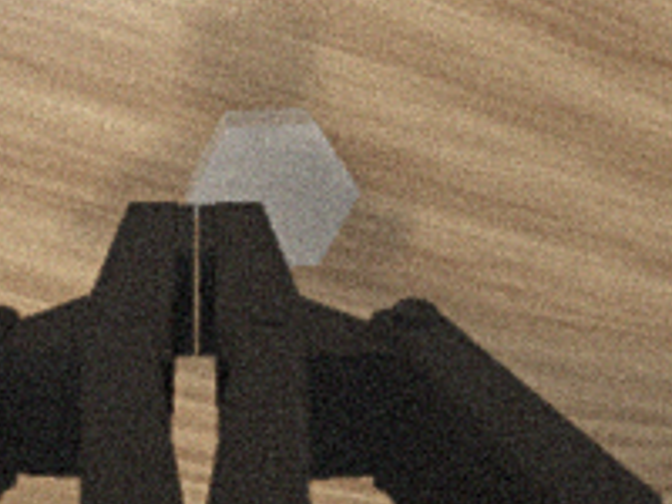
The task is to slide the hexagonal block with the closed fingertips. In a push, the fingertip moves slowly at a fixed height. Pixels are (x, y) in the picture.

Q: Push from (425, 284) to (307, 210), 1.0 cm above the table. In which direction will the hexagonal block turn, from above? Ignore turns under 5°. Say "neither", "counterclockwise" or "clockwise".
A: neither

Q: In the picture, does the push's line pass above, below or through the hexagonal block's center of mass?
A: Through it

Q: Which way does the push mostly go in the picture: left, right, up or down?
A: left
